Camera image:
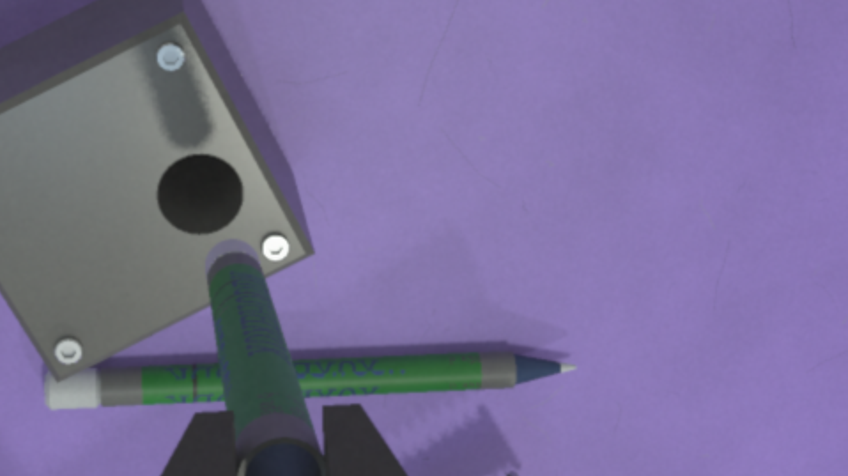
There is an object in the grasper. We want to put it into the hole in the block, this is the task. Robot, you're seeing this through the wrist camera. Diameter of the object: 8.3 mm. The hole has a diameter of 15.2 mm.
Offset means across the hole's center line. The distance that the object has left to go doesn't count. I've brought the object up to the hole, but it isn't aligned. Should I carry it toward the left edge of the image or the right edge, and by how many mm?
The left edge, 3.8 mm
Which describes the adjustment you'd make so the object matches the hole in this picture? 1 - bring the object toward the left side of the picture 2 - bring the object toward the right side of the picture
1
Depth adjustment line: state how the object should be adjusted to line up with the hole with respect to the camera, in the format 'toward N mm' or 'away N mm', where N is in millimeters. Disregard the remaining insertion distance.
away 1.5 mm
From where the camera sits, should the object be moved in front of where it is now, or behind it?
behind
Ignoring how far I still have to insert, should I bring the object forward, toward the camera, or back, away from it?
I should bring it back.
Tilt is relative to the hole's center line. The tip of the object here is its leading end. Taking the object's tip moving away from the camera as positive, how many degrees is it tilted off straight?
10°
